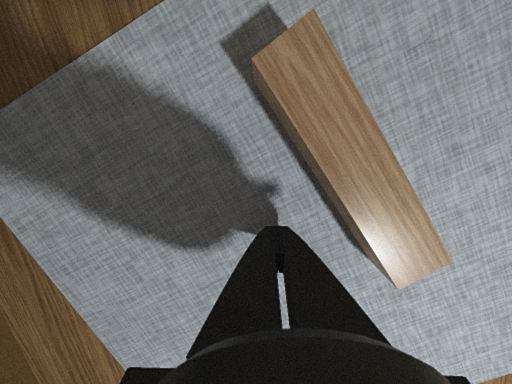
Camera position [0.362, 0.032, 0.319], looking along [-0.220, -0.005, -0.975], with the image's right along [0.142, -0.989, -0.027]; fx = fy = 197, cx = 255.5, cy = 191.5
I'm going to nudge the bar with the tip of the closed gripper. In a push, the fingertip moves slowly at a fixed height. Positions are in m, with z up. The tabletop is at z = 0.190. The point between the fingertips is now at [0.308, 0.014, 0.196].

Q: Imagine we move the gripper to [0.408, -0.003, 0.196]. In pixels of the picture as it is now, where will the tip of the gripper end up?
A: [335, 72]

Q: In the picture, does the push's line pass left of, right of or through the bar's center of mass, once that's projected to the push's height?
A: Left of it

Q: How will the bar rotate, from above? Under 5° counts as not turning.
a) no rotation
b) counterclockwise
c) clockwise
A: c
